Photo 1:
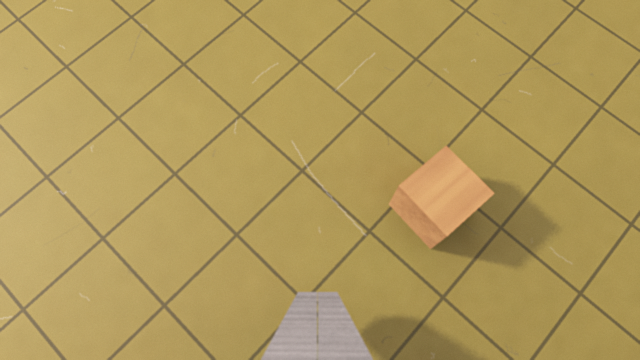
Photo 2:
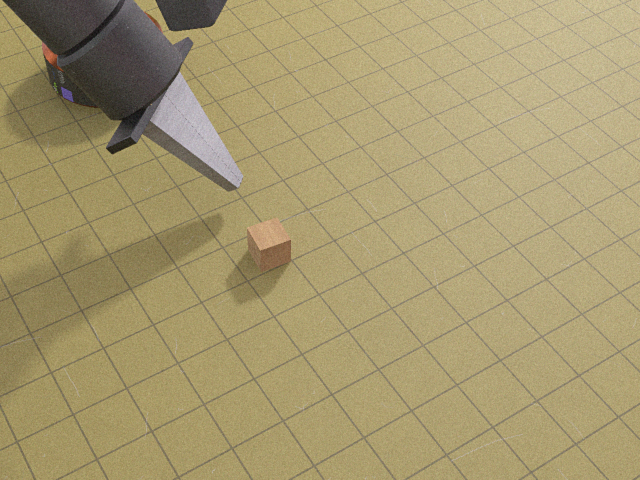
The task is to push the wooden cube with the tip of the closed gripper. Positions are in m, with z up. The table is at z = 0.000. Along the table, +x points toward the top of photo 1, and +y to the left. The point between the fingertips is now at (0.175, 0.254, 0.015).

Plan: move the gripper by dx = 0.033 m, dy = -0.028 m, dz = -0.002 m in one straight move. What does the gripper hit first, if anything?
The wooden cube

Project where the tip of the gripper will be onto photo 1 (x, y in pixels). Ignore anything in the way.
(408, 193)
